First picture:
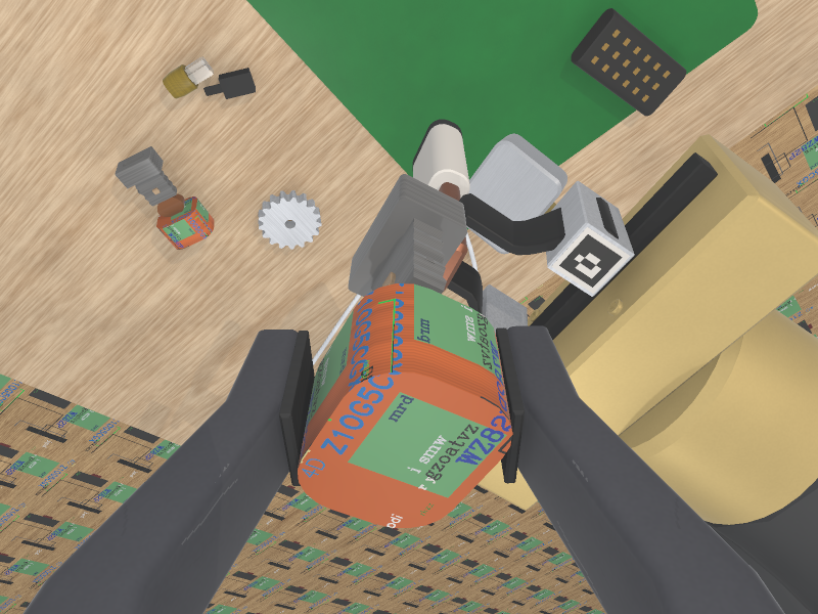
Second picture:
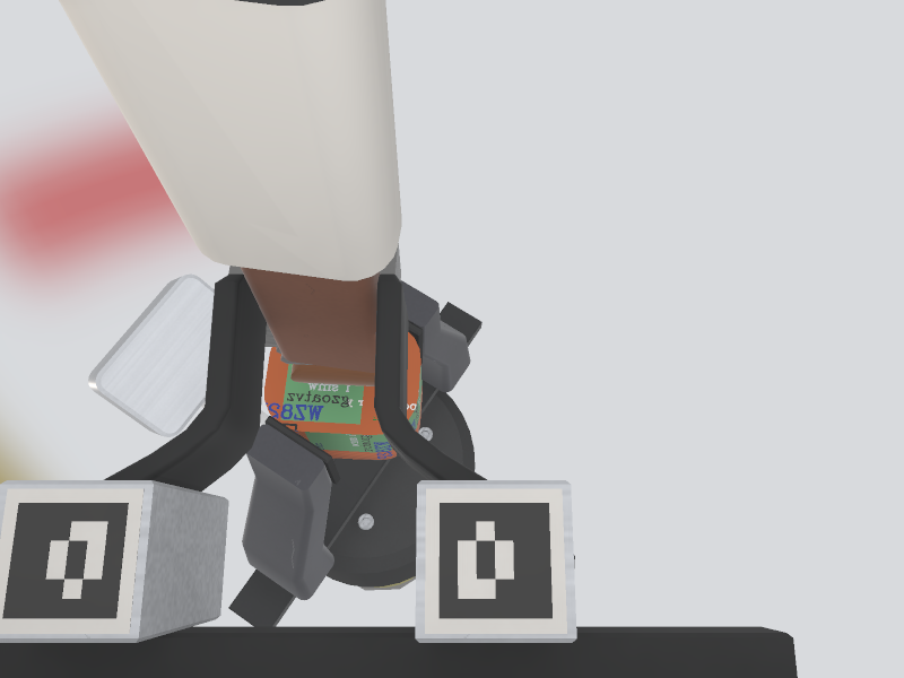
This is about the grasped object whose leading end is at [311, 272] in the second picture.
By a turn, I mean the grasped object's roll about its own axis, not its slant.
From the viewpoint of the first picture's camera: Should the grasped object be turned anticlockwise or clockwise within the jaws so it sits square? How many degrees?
Anticlockwise, 29.6°
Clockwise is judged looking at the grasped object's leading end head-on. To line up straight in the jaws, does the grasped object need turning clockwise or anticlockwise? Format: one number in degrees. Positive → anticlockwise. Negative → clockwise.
-29.6
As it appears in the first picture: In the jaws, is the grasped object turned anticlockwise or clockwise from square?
Clockwise
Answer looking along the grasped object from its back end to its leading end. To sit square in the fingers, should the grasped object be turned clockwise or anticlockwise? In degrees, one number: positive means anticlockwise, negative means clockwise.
29.6
